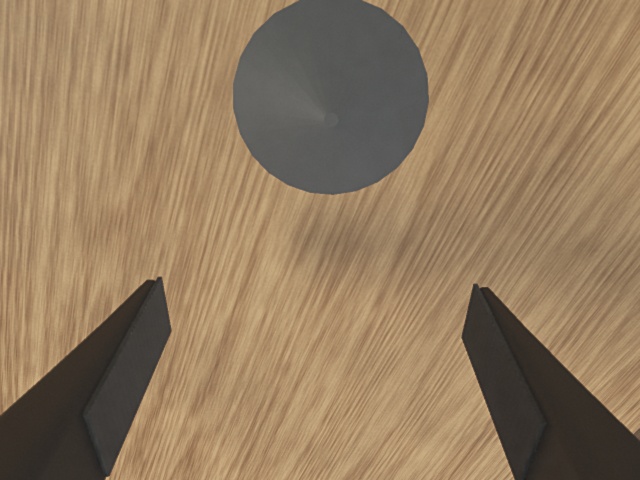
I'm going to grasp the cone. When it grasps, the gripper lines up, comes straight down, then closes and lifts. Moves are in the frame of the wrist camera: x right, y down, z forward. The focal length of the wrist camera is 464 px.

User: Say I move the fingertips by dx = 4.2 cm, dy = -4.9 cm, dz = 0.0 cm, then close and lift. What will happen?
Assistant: A finger hits the cone on the way in.

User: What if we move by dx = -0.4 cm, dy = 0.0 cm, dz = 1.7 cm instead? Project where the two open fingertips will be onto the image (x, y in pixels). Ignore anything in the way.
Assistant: (171, 296) and (433, 302)
